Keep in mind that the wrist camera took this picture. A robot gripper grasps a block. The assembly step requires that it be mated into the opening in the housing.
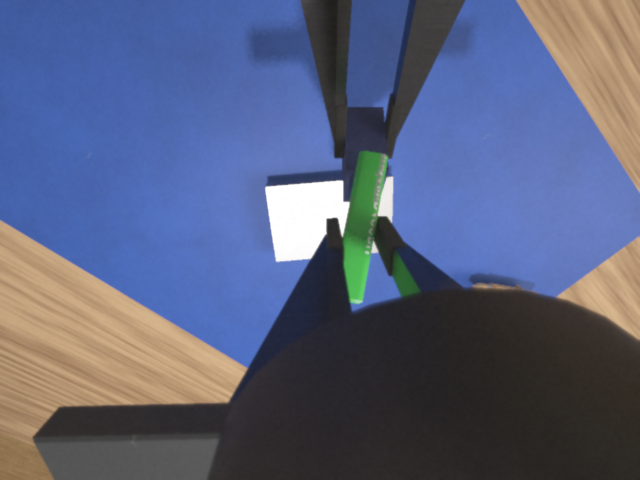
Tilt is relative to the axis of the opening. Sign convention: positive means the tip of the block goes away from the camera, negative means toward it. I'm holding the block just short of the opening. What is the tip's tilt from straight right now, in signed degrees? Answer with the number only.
-9
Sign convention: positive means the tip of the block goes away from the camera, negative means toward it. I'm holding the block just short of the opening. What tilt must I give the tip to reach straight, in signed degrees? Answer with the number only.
9
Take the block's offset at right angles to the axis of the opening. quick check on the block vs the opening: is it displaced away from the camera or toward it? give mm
toward the camera, 27 mm
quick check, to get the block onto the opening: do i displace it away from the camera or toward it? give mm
away from the camera, 27 mm
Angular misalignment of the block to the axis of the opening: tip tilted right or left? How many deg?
Right, 12°
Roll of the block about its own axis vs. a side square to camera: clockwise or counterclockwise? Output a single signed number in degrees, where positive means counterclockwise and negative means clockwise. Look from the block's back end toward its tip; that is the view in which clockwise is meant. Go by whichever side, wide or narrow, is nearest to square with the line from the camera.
-2
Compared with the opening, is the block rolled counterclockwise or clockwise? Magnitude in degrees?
0°
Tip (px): [371, 164]
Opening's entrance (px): [363, 187]
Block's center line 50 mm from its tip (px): [351, 268]
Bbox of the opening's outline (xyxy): [347, 172, 381, 200]
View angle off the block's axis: 62°
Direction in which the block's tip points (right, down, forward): [0.21, -0.95, 0.23]
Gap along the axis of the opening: 6 mm
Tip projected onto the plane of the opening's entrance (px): [370, 154]
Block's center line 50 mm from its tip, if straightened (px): [377, 265]
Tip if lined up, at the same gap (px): [364, 196]
